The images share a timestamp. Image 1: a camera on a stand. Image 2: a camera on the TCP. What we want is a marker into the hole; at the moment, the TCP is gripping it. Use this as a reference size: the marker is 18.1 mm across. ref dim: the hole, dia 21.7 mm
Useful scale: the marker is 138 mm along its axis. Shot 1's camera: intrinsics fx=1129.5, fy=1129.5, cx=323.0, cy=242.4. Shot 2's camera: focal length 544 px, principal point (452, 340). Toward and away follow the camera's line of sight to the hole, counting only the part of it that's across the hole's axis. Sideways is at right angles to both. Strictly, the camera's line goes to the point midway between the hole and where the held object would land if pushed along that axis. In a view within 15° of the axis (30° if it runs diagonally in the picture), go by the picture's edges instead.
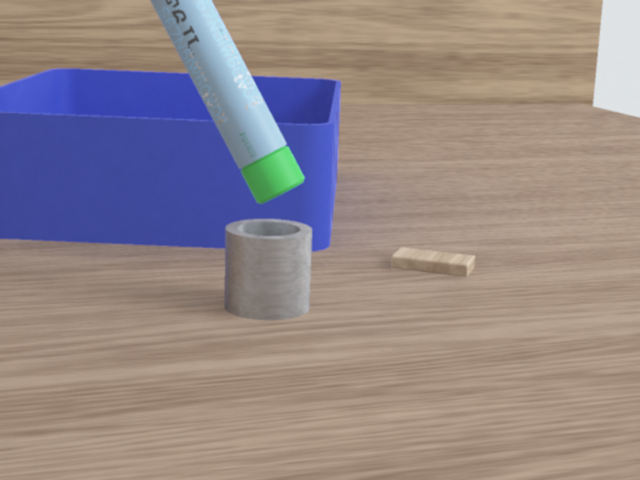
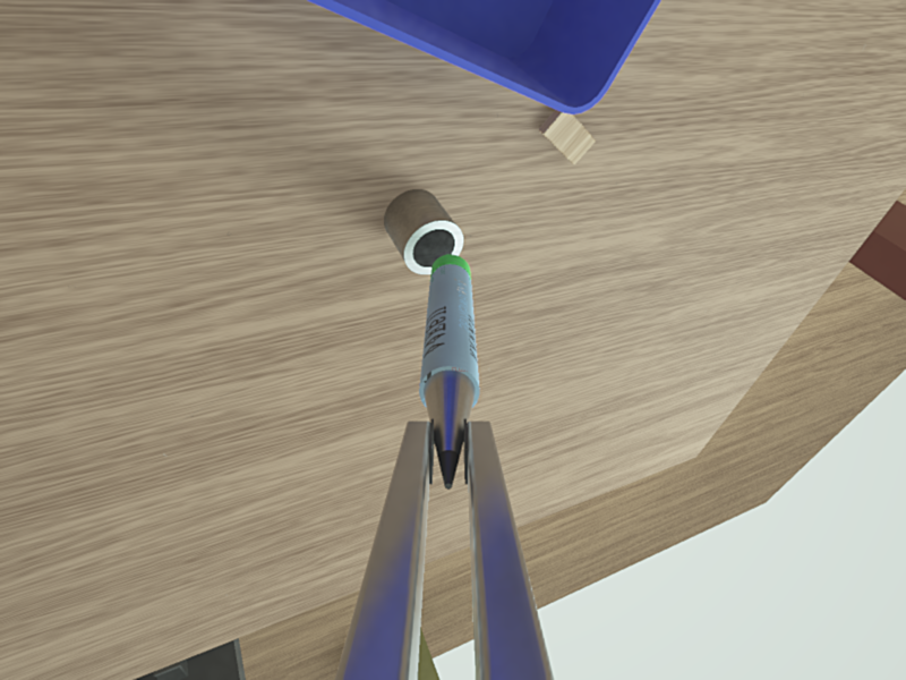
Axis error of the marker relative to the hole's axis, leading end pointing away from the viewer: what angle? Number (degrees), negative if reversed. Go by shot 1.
-10
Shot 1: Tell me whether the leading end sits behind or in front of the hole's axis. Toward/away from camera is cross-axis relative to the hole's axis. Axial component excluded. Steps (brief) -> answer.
Shot 1: leading end at (282, 192), hole at (268, 228)
Shot 2: leading end at (450, 272), hole at (434, 248)
Let g be the gap along the axis, d the offset away from shot 1's camera, and s the offset to the right in shot 1
s ≈ 4.2 mm
In shot 1 it looks 12.2 mm out along the axis: 0.97 g + 0.23 d = 12.2
In shot 2 it looks 0.1 mm across the axis (right is positive): 0.76 d + 0.65 s = 0.1
Solving: g = 13.4 mm, d = -3.5 mm
Answer: In front
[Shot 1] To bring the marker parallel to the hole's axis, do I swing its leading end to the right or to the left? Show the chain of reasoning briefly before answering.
Leading end at (282, 192)
50 mm back along its center line: (212, 60)
If it were straight, that would be at (286, 43)
The difference has a component of 74.3 px to the left
At about 3.03 px/mm, that's 74.3 / 3.03 = 24.5 mm
Its tail end leans asin(24.5 / 50) = 29° that way, so its leading end points to the right
Answer: Left
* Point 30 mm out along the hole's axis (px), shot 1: (271, 142)
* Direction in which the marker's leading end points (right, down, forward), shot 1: [0.46, 0.88, 0.09]
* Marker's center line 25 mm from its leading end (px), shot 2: (450, 294)
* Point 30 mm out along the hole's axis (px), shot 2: (461, 288)
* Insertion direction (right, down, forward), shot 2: [-0.41, -0.68, 0.61]
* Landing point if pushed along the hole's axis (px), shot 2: (439, 255)
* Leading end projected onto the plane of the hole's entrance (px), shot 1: (281, 231)
